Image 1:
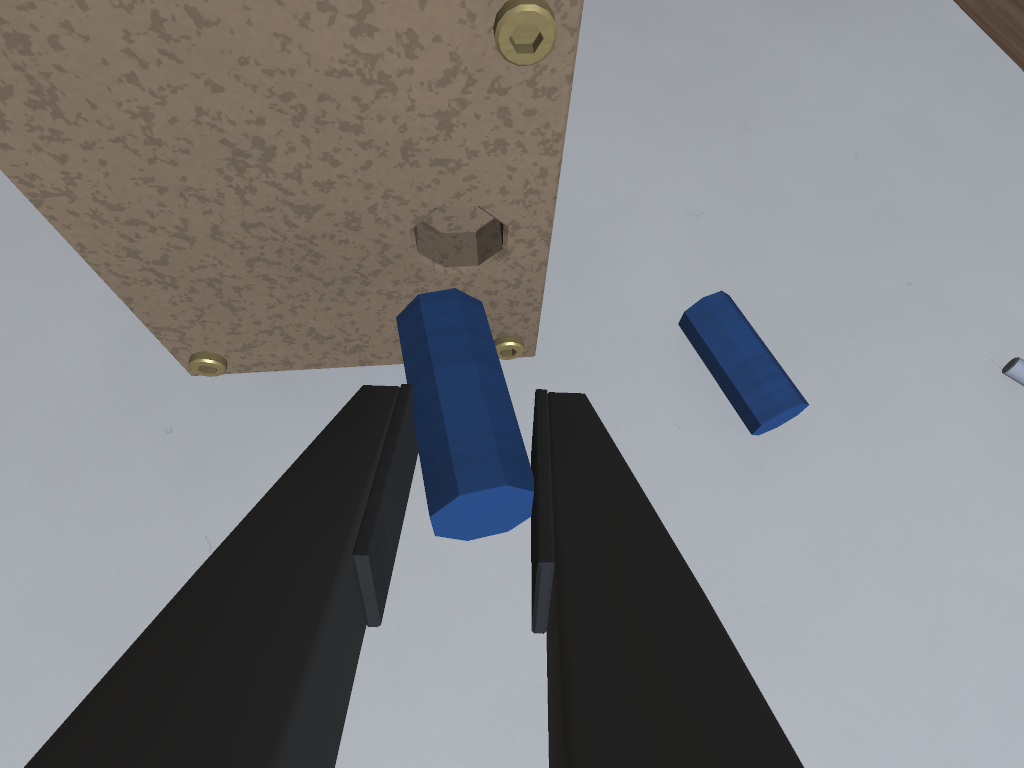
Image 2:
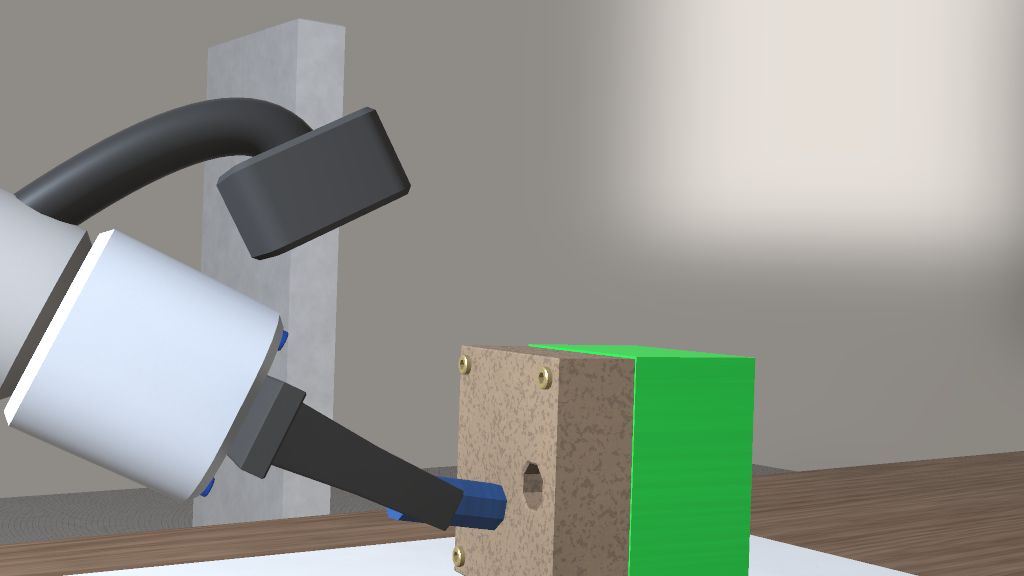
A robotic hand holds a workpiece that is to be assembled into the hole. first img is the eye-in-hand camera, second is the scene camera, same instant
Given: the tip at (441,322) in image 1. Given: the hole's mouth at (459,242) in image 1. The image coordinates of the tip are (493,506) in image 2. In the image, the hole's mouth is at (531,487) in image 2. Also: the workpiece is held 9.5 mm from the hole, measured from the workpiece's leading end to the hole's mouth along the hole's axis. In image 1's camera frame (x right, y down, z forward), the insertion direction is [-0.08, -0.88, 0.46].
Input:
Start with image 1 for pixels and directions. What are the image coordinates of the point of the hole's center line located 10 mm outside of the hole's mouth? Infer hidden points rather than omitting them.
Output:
(463,301)

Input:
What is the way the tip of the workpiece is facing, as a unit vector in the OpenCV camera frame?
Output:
[-0.23, -0.78, 0.58]

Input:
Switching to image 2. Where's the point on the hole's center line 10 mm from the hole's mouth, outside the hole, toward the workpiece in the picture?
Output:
(497,488)

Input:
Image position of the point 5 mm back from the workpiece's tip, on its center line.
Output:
(477,504)

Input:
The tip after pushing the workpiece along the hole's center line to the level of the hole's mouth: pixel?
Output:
(525,504)

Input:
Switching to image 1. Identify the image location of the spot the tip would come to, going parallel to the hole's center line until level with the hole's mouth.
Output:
(439,267)

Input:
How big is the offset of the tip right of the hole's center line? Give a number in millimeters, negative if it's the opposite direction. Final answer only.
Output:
-3.1

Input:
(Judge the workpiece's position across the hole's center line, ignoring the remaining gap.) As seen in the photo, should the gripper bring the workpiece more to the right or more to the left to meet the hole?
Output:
It should bring it more to the right.

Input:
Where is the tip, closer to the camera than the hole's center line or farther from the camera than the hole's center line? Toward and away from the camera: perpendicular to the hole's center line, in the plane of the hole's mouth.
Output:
Farther

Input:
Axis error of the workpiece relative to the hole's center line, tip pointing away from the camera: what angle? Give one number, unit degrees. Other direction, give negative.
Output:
10

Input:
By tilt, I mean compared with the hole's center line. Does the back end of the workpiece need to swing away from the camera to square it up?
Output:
Yes

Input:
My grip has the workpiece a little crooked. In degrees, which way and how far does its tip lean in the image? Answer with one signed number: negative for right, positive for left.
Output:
8°
